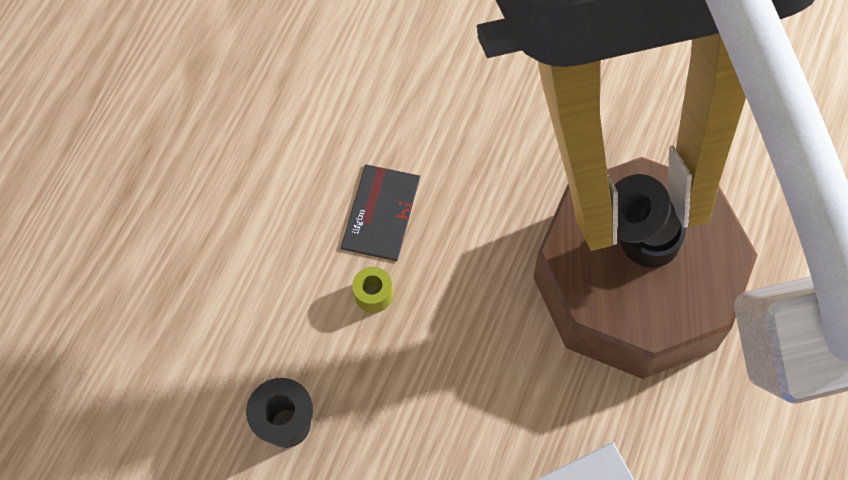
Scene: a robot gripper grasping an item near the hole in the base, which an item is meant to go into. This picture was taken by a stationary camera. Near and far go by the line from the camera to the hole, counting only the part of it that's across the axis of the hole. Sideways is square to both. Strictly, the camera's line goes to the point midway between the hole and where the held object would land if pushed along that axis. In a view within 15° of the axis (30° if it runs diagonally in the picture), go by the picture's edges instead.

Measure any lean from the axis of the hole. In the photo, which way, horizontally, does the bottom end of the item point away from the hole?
Right

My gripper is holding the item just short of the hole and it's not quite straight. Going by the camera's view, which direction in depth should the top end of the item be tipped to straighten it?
Away from the camera
